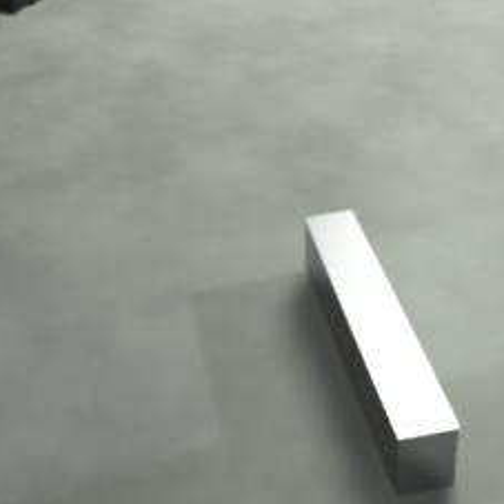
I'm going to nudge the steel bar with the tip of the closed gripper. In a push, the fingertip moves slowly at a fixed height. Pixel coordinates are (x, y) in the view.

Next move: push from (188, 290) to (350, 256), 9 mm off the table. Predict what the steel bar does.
It slides, and turns clockwise by about 20° (seen from above).
